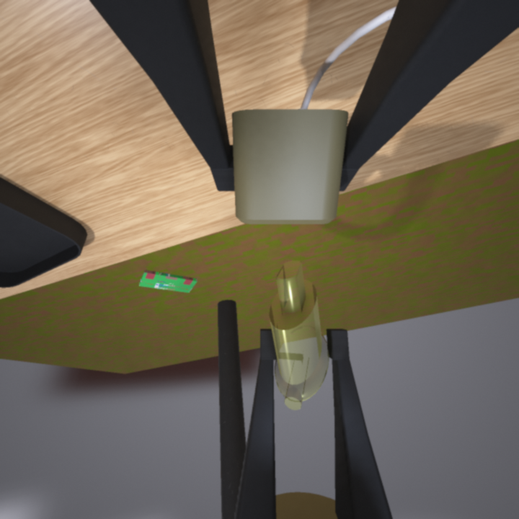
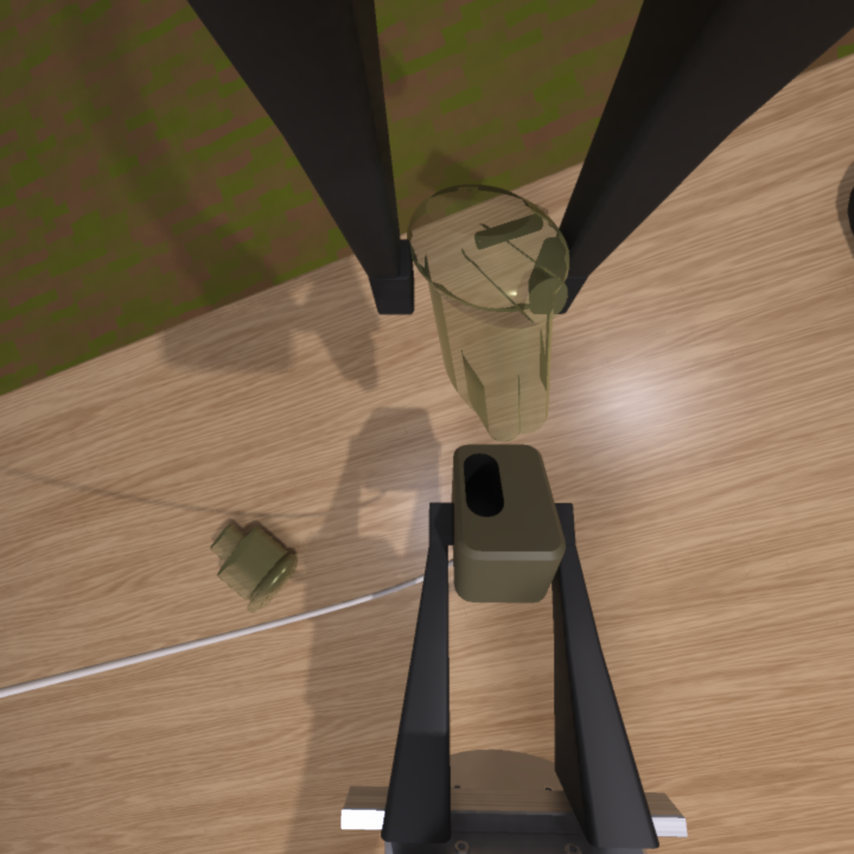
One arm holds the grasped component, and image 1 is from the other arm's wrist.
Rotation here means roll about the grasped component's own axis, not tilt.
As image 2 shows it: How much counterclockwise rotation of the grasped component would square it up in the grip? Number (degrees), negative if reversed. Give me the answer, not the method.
-18
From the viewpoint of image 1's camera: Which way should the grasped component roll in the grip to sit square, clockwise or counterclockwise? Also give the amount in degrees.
18° counterclockwise
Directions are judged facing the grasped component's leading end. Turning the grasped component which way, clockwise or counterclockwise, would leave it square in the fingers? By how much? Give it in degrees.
18° counterclockwise
